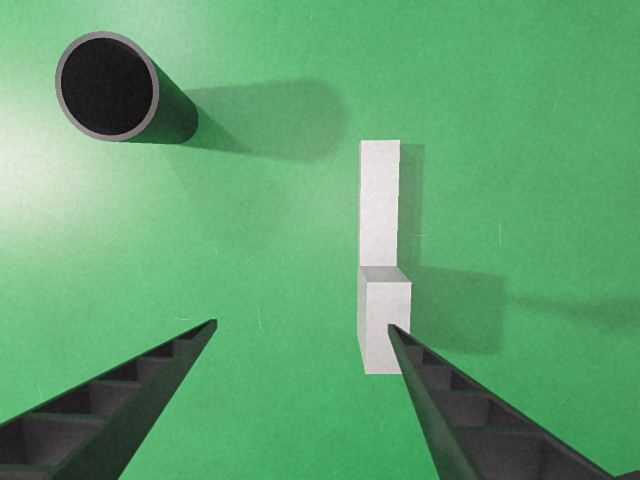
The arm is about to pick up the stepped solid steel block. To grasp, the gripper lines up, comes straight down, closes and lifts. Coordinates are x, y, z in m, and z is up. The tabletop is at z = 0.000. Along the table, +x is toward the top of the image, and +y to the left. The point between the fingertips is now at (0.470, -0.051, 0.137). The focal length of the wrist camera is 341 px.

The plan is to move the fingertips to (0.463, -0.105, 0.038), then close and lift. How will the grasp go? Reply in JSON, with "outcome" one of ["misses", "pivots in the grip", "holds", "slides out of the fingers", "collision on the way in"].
{"outcome": "holds"}

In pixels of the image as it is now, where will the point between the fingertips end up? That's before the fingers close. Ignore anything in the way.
(381, 284)

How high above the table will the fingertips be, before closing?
0.038 m
